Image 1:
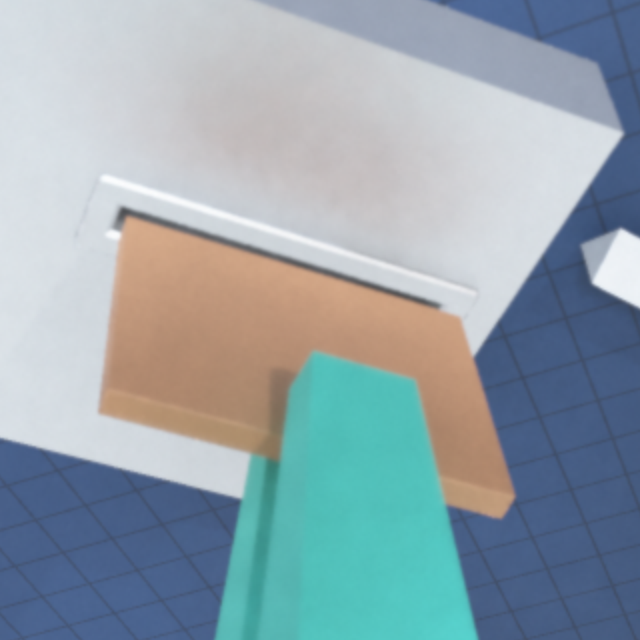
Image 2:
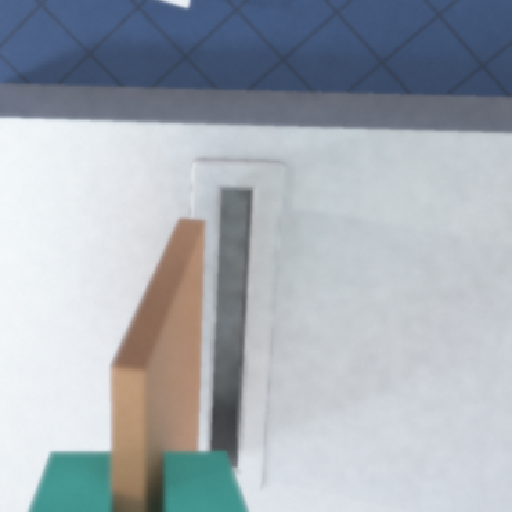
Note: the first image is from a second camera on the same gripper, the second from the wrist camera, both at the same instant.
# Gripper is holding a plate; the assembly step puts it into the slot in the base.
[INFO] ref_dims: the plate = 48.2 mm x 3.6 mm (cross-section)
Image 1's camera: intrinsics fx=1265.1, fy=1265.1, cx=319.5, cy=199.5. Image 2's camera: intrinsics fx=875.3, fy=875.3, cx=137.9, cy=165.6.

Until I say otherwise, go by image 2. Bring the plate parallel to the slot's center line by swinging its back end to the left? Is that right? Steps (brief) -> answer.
Leading end at (188, 370)
20 mm back along its center line: (160, 460)
If it were straight, that would be at (184, 462)
The difference has a component of 23.8 px to the left
At about 8.09 px/mm, that's 23.8 / 8.09 = 2.9 mm
Its back end leans asin(2.9 / 20) = 8° that way, so its leading end points to the right
Final answer: no
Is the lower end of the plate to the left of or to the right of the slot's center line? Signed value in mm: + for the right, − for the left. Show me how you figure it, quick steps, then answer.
Leading end at (188, 370), slot at (230, 339)
Gap along the axis ≈ 8.2 mm
Pushed straight in, it lands at (190, 339)
Its miss has a component of 39.7 px to the left
Scale that way ≈ 6.56 px/mm
Offset = 39.7 / 6.56 = 6.1 mm
Final answer: -6.1
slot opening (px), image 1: (281, 271)
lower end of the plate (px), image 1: (294, 277)
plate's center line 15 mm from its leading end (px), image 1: (301, 342)
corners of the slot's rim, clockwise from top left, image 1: (120, 208), (443, 307), (429, 328), (110, 233)
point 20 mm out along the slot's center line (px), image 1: (280, 370)
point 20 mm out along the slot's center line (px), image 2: (232, 421)
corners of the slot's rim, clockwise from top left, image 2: (221, 189), (253, 190), (238, 470), (209, 469)
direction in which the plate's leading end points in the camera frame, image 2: [0.23, -0.35, 0.91]
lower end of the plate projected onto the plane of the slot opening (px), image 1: (294, 239)
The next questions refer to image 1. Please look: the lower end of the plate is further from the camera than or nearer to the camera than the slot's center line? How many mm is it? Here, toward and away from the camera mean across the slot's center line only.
nearer, 5.8 mm
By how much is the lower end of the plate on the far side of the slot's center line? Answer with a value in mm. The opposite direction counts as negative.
-5.8
